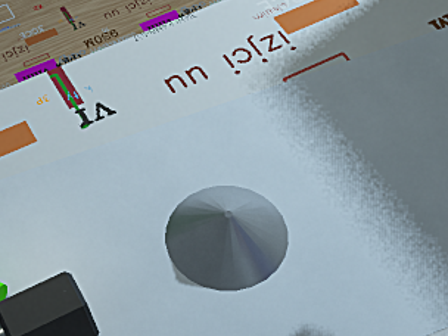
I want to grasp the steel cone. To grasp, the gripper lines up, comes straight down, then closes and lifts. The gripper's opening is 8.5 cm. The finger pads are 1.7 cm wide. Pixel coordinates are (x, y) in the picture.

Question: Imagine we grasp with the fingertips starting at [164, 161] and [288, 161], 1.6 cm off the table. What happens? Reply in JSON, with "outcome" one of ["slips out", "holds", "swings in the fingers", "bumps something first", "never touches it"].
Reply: {"outcome": "never touches it"}
